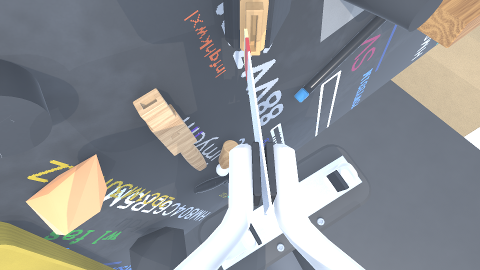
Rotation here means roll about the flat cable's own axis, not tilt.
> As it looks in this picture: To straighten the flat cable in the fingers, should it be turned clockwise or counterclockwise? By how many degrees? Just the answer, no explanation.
clockwise, 1°
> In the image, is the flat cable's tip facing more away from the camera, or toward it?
away
